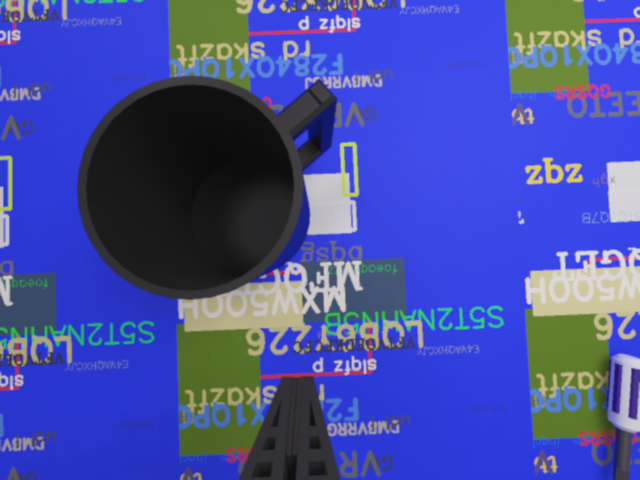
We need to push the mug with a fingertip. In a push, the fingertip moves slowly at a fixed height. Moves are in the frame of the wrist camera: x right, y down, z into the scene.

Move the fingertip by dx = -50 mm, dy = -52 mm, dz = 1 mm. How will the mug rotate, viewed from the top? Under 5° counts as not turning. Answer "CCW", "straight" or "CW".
CW
